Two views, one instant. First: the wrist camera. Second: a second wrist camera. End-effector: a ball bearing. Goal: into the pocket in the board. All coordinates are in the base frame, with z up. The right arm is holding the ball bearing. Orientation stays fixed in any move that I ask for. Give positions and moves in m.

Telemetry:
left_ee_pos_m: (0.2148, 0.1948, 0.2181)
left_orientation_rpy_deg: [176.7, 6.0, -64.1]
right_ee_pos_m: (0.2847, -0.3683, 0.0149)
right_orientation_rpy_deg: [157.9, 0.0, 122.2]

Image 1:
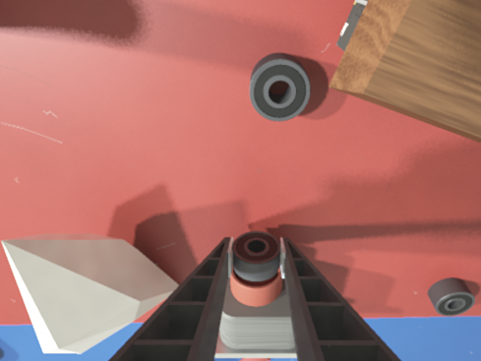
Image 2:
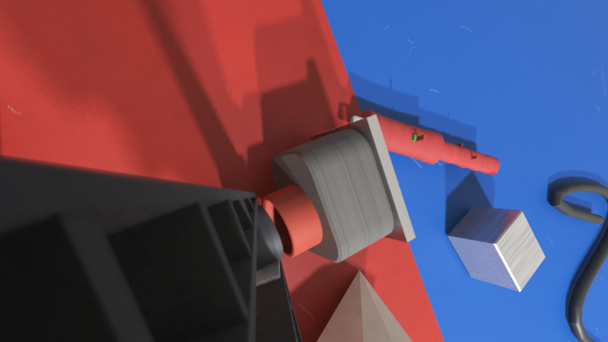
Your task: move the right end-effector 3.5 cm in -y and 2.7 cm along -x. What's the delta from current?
(-0.0270, -0.0350, 0.0000)
